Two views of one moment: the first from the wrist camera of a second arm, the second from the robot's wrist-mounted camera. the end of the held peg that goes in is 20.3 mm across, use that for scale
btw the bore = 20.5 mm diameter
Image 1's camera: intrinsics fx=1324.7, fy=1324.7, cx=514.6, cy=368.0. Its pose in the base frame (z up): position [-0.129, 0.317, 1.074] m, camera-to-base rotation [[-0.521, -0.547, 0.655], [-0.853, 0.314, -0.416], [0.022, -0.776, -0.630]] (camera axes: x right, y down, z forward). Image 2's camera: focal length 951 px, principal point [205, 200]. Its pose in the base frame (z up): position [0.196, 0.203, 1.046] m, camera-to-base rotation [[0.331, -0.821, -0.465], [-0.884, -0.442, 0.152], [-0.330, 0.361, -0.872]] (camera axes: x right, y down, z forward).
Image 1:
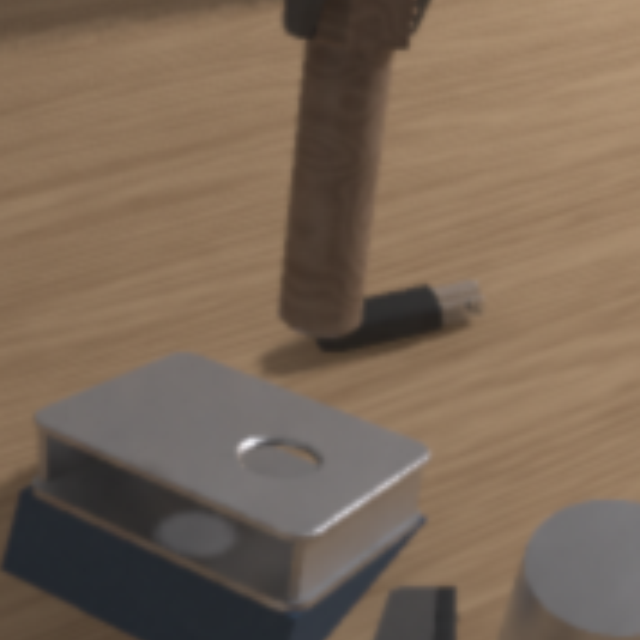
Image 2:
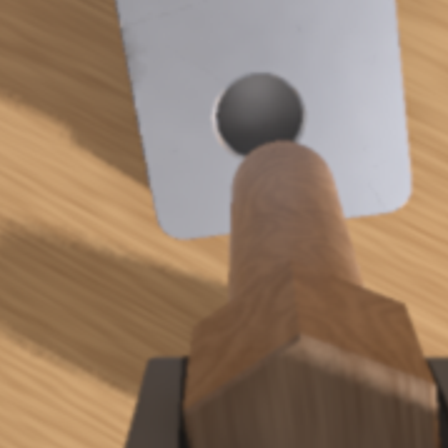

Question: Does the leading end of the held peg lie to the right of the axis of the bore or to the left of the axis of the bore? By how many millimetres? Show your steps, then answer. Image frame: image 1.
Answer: Leading end at [318, 324], bore at [280, 456]
Gap along the axis ≈ 37.7 mm
Pushed straight in, it lands at [303, 458]
Its miss has a component of 22.9 px to the right
Scale that way ≈ 3.94 px/mm
Offset = 22.9 / 3.94 = 5.8 mm
=> 5.8 mm right
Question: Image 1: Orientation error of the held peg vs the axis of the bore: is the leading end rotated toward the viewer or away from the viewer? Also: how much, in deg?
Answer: 0°
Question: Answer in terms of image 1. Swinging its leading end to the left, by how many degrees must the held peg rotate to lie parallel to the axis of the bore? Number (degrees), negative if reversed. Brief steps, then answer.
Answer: Leading end at [318, 324]
50 mm back along its center line: [340, 126]
If it were straight, that would be at [340, 126]
The difference has a component of 0.0 px to the right
At about 4.37 px/mm, that's 0.0 / 4.37 = 0.0 mm
Its rear end leans asin(0.0 / 50) = 0° that way
=> 0
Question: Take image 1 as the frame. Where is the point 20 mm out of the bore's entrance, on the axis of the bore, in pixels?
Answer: [287, 386]
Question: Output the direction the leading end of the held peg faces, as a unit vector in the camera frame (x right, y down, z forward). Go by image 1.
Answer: [-0.16, 0.90, 0.40]
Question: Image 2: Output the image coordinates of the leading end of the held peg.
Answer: [282, 187]
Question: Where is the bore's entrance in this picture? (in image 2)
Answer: [259, 118]
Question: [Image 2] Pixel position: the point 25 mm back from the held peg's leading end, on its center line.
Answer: [288, 234]
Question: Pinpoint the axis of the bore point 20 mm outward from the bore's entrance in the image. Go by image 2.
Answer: [260, 142]
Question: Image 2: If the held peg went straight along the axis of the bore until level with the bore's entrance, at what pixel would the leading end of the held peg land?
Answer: [276, 135]
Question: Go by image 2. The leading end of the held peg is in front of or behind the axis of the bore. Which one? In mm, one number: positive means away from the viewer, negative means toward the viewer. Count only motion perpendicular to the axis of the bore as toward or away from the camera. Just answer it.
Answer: 4.5
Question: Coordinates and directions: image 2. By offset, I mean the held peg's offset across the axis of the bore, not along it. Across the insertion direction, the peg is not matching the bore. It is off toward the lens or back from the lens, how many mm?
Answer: Back from the lens, 4.5 mm.
